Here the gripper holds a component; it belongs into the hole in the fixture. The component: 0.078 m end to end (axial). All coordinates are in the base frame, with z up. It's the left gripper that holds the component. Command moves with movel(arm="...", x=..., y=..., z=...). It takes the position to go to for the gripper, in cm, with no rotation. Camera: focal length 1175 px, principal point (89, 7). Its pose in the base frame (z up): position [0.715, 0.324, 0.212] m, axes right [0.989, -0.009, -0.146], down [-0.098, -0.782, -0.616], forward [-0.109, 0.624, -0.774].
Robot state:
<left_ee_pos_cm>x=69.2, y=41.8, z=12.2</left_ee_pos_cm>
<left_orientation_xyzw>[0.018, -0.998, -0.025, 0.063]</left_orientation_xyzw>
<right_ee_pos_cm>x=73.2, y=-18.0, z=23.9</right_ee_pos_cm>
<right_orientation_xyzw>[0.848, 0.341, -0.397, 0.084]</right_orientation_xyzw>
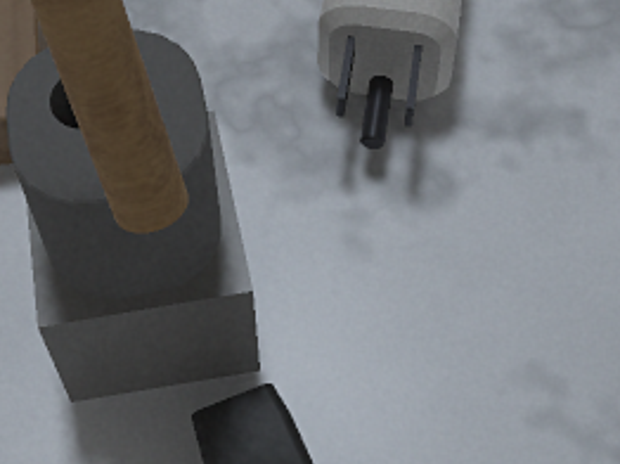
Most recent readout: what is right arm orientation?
[0.848, 0.341, -0.397, 0.084]
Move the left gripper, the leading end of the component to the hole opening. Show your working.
Now at x=69.2, y=41.8, z=12.2
Move by x=-1.0, y=2.2, z=-0.6
x: 69.2 - 1.0 = 68.2
y: 41.8 + 2.2 = 44.0
z: 12.2 - 0.6 = 11.6
Answer: movel(arm="left", x=68.2, y=44.0, z=11.6)
